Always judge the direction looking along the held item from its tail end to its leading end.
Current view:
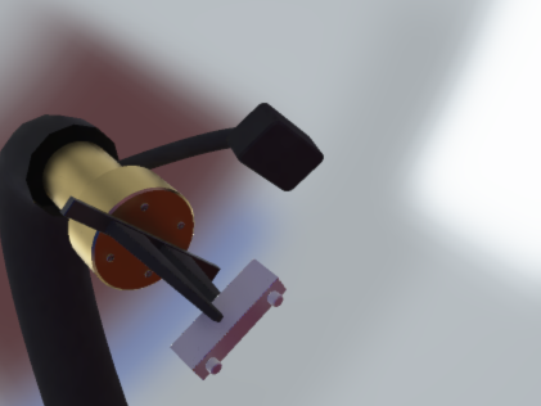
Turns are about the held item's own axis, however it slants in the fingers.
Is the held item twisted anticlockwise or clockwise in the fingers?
Anticlockwise

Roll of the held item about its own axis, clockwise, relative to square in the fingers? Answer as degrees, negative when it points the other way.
-17

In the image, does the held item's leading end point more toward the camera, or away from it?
Toward
